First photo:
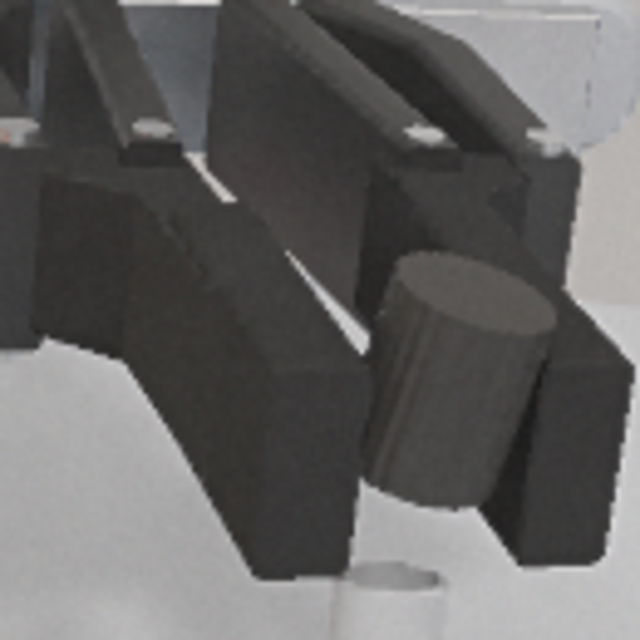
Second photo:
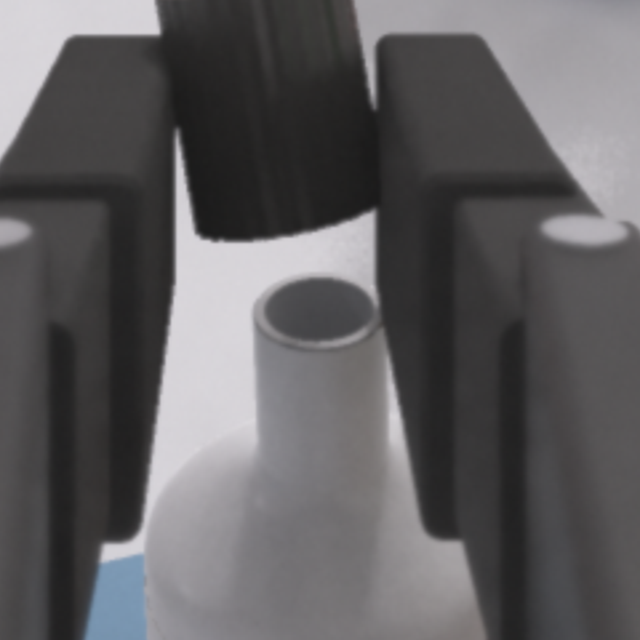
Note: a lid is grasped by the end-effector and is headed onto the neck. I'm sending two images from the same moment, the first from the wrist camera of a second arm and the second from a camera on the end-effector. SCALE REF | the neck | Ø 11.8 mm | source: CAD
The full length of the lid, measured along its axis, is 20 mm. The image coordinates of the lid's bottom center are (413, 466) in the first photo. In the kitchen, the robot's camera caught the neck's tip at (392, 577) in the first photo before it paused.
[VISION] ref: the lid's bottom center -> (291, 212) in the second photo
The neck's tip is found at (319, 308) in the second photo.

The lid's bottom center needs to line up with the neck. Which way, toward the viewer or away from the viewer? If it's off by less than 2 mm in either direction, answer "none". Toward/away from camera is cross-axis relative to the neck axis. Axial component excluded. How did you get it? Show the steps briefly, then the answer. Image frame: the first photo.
The first photo: bottom at (413, 466), neck at (392, 577)
The second photo: bottom at (291, 212), neck at (319, 308)
Let g be the gap along the axis, d the offset away from the first photo's camera, and s the offset to the right in the first photo
s ≈ 1.1 mm
In the first photo it looks 11.2 mm out along the axis: 0.97 g + 0.25 d = 11.2
In the second photo it looks 7.6 mm out along the axis: 0.84 g - 0.52 d + 0.18 s = 7.6
Solving: g = 10.7 mm, d = 3.1 mm
So: Toward

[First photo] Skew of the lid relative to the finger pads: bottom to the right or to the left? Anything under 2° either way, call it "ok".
Left

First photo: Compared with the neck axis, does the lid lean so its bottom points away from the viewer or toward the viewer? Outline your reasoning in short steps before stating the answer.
If it were straight, the lid would be seen about 78° from end-on
It's seen about 65° from end-on
Its tail end leans 78 - 65 = 13° toward the viewer, so its bottom points away from the viewer
So: Away

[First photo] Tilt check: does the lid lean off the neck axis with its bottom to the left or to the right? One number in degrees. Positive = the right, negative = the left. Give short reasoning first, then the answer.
Bottom at (413, 466)
10 mm back along its center line: (444, 380)
If it were straight, that would be at (421, 369)
The difference has a component of 24.1 px to the right
At about 10.13 px/mm, that's 24.1 / 10.13 = 2.4 mm
Its tail end leans asin(2.4 / 10) = 14° that way, so its bottom points to the left
So: -14

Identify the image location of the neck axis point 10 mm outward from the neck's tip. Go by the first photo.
(400, 480)

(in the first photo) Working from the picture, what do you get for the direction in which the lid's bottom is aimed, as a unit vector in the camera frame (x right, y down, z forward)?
[-0.36, 0.85, 0.37]

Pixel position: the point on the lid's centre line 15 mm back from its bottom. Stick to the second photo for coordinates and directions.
(260, 34)

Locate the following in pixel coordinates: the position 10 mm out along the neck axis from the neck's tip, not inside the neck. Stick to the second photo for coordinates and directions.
(316, 204)

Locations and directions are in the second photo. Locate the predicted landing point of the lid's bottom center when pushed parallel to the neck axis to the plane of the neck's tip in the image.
(295, 326)

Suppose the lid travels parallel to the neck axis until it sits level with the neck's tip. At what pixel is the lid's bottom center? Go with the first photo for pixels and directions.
(404, 570)
